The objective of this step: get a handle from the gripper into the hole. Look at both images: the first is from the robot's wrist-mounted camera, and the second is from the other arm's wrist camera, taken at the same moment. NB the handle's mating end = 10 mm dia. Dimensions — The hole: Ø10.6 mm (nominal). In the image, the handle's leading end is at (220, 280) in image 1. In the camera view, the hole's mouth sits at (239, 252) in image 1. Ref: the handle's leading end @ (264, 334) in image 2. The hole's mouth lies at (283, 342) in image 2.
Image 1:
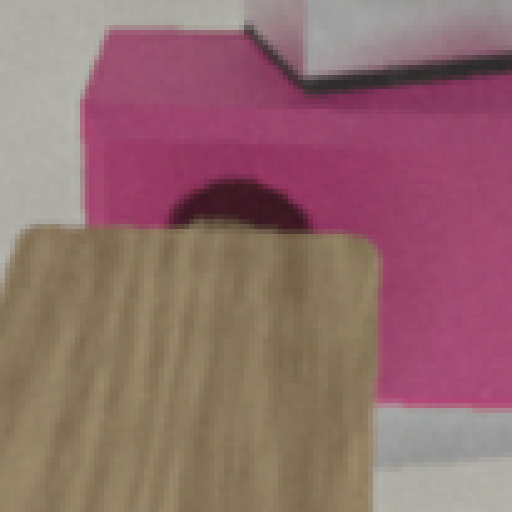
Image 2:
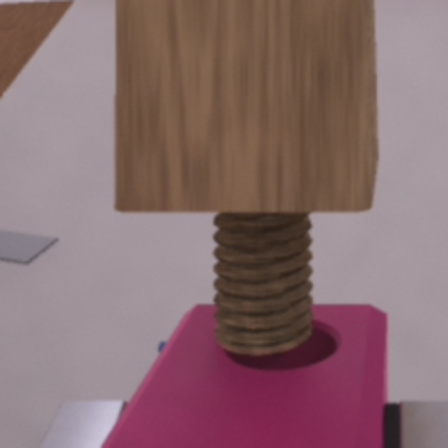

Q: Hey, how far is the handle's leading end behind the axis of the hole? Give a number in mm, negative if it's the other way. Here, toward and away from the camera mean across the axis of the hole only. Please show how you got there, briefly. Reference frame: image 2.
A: Image 2: tip at (264, 334), hole at (283, 342)
Image 1: tip at (220, 280), hole at (239, 252)
Let g be the gap along the axis, d the offset away from image 2's camera, and s the offset to the right in image 2
s ≈ -1.9 mm
In image 2 it looks 0.8 mm out along the axis: 0.91 g + 0.42 d = 0.8
In image 1 it looks -0.9 mm across the axis (right is positive): -0.95 d - 0.33 s = -0.9
Solving: g = 0.1 mm, d = 1.6 mm
Final answer: +1.6

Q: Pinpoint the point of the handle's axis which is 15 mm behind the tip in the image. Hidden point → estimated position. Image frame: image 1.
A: (199, 383)

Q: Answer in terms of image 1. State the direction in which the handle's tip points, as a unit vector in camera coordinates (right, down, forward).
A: [0.03, -0.45, 0.89]

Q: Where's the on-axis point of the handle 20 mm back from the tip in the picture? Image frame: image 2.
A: (261, 139)

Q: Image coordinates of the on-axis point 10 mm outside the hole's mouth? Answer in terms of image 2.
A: (282, 243)

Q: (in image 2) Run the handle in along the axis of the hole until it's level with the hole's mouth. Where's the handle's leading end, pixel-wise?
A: (264, 336)

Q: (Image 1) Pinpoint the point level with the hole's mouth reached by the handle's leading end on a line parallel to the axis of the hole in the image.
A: (221, 279)
